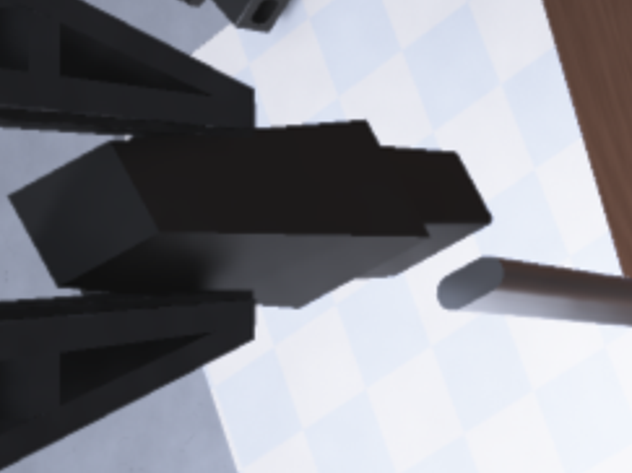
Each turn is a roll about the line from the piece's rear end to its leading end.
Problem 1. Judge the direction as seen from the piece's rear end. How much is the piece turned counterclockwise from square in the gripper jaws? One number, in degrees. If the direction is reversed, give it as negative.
29
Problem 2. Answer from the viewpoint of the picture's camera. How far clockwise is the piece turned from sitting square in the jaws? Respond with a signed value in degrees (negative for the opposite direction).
-29
